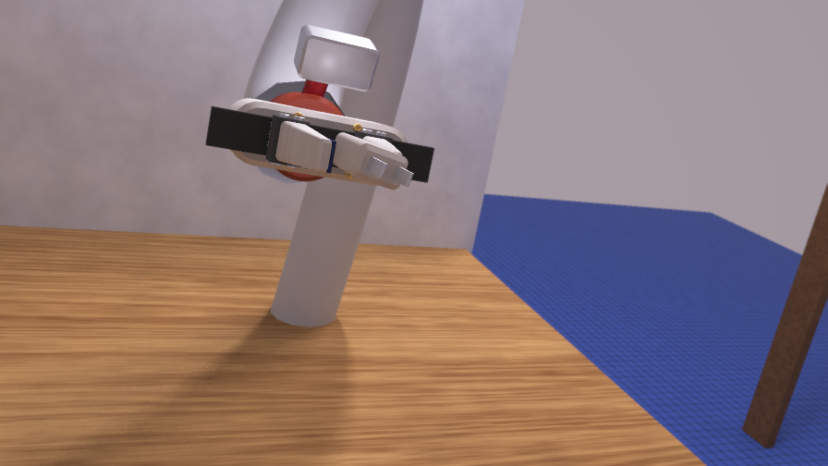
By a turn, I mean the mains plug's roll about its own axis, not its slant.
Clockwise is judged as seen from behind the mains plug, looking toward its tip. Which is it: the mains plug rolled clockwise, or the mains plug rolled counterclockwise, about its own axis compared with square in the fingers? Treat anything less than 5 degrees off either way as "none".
counterclockwise

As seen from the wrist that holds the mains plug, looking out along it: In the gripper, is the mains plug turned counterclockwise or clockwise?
counterclockwise
